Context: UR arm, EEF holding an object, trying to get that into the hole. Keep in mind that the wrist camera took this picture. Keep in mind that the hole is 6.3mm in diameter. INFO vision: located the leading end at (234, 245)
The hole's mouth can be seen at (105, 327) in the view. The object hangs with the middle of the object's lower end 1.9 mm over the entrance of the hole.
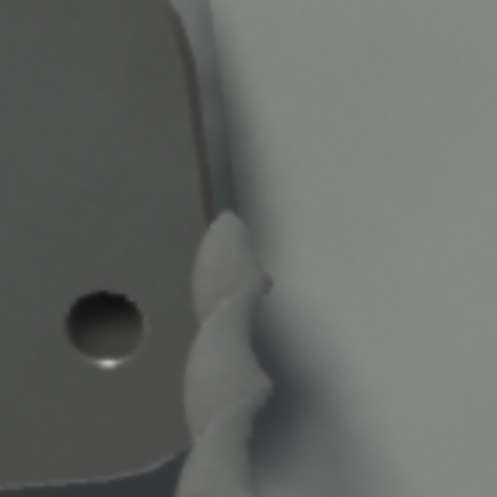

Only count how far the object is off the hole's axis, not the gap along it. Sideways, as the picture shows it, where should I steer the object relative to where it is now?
Further left

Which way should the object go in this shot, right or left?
It should go left.

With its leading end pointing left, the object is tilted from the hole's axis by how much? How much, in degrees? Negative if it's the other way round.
1

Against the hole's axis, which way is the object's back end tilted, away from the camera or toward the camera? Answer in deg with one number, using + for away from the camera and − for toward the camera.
0

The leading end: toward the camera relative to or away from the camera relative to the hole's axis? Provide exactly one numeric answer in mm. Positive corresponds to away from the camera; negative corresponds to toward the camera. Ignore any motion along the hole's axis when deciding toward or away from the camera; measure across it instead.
-9.8

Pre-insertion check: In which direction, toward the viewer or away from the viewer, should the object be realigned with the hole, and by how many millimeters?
Away from the viewer, 9.8 mm

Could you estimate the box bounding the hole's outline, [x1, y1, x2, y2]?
[65, 292, 144, 362]

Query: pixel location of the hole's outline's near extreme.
(110, 293)

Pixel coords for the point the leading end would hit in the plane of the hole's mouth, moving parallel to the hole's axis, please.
(235, 234)
